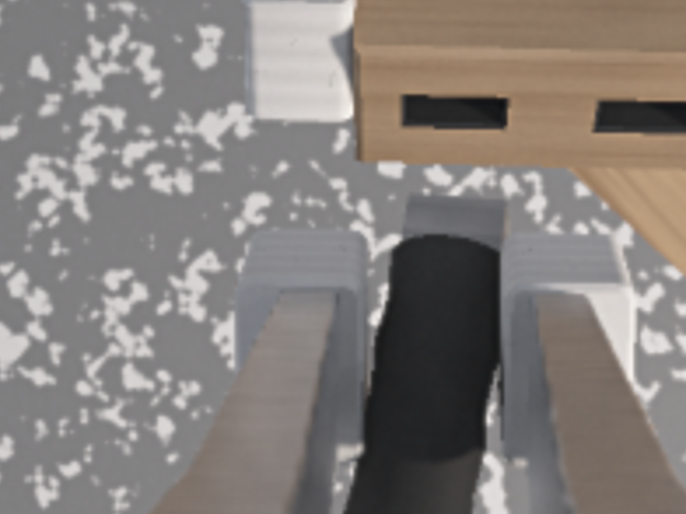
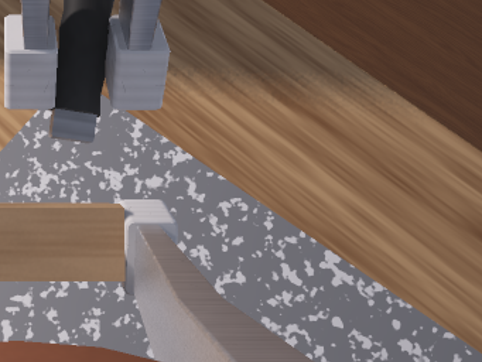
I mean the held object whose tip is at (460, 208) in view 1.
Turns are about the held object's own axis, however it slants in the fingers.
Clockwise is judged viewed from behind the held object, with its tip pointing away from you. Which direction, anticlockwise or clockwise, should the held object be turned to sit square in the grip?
Clockwise
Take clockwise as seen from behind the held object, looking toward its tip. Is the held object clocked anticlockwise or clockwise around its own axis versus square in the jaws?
Anticlockwise
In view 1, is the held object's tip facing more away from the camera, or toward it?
Away
